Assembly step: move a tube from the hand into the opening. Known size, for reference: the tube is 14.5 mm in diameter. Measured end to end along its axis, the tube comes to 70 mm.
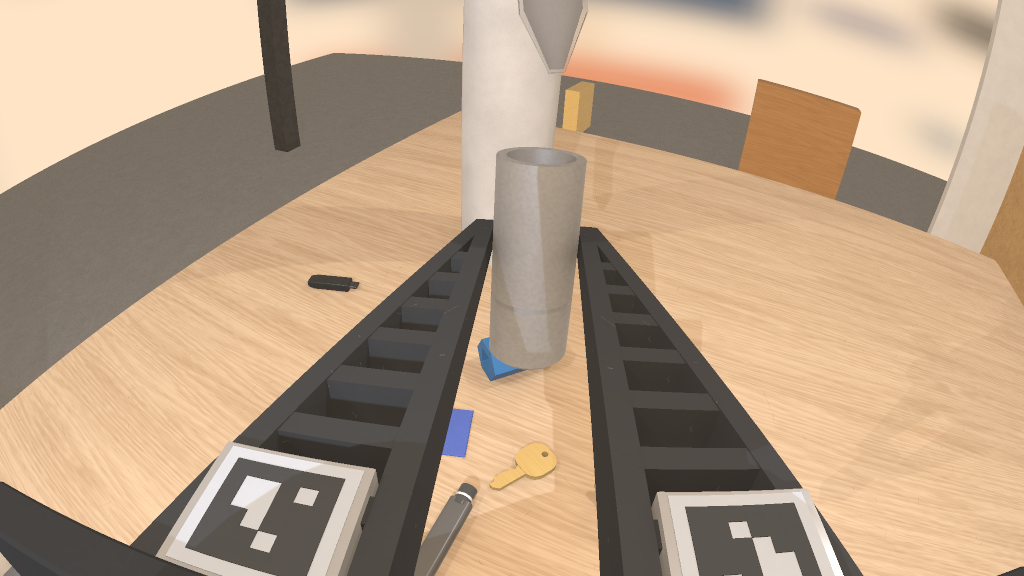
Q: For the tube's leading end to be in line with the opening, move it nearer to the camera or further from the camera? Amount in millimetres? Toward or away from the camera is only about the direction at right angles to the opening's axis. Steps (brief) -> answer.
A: Leading end at (556, 72), opening at (541, 156)
Gap along the axis ≈ 18.1 mm
Pushed straight in, it lands at (550, 154)
Its miss has a component of 2.5 px further from the camera
Scale that way ≈ 0.95 px/mm
Offset = 2.5 / 0.95 = 2.6 mm
Answer: Nearer, 2.6 mm

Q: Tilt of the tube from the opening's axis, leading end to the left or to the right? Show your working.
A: Leading end at (556, 72)
10 mm back along its center line: (554, 26)
If it were straight, that would be at (559, 26)
The difference has a component of 5.5 px to the left
At about 4.8 px/mm, that's 5.5 / 4.8 = 1.1 mm
Its rear end leans asin(1.1 / 10) = 6° that way, so its leading end points to the right
Answer: Right

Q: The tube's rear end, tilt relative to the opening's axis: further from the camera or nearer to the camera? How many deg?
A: 0°
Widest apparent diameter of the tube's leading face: 17 px
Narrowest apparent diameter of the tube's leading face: 1 px
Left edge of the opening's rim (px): (506, 153)
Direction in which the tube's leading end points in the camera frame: [0.06, 0.89, 0.44]
